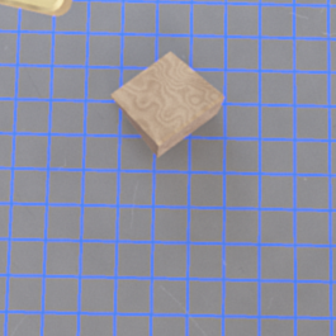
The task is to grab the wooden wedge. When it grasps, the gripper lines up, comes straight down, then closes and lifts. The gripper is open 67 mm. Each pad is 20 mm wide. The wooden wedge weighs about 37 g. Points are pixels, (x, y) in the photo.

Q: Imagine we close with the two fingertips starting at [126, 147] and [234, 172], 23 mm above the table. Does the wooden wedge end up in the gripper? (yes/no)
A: no
